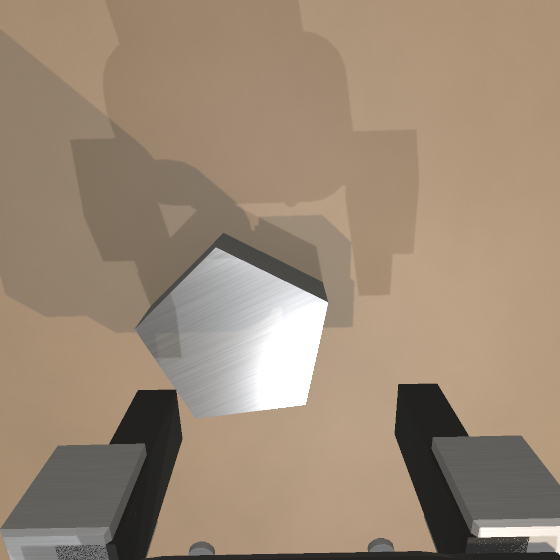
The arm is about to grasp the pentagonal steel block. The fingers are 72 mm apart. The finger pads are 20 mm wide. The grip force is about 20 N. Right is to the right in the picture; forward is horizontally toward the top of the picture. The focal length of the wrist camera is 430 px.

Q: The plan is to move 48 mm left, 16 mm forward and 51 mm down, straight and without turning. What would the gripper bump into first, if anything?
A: The pentagonal steel block
